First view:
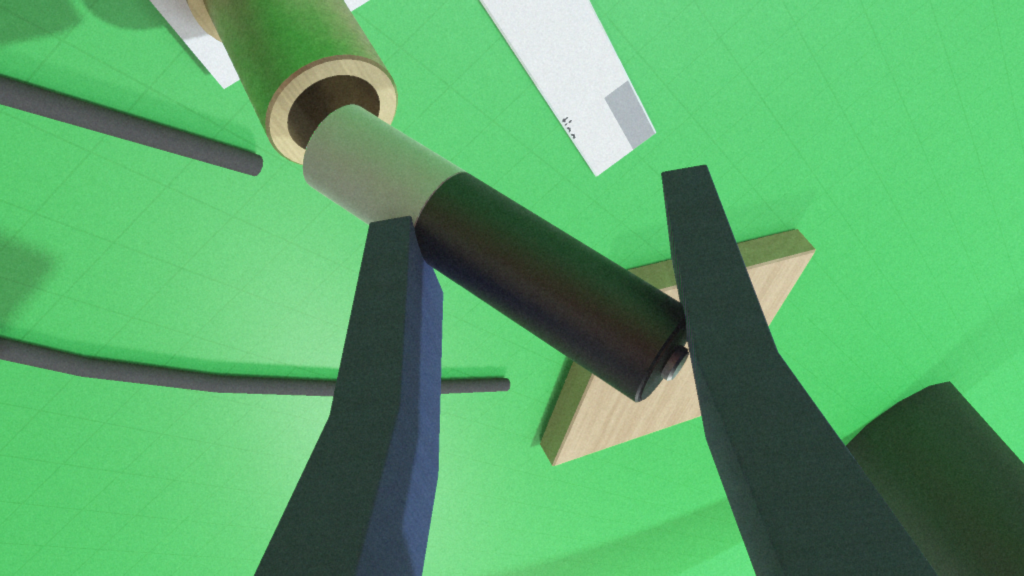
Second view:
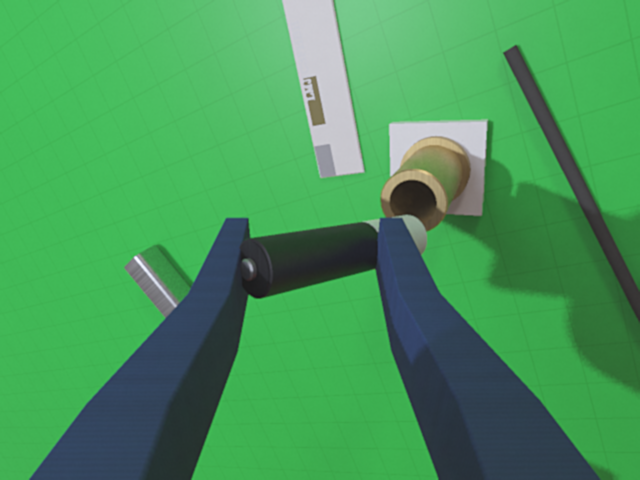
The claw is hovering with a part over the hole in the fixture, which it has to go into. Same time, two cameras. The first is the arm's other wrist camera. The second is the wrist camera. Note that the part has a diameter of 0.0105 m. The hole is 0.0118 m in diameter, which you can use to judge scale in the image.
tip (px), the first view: [334, 145]
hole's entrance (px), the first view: [334, 115]
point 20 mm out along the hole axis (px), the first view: [395, 226]
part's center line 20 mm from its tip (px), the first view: [474, 235]
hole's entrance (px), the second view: [412, 202]
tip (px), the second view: [409, 237]
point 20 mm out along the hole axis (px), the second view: [392, 231]
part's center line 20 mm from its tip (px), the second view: [349, 249]
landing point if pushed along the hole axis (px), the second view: [417, 222]
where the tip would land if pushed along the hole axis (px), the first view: [305, 93]
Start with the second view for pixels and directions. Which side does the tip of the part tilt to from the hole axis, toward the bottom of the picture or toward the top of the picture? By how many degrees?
9° down
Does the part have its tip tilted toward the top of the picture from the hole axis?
no
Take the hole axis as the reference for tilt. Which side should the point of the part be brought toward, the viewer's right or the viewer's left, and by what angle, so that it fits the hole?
The viewer's left, 25°
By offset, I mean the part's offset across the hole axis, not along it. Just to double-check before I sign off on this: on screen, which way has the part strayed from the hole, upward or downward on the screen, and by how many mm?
Downward, 5.1 mm
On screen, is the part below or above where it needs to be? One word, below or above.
below
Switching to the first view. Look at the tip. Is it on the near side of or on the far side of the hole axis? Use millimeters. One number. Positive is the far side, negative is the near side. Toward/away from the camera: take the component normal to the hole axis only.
-5.1
